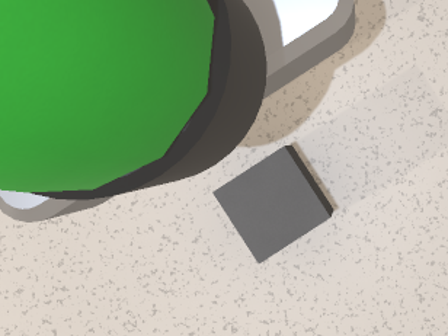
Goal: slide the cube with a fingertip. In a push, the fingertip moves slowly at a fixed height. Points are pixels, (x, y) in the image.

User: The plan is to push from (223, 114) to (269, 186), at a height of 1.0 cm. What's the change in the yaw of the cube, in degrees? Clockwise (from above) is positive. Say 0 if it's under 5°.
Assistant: 0
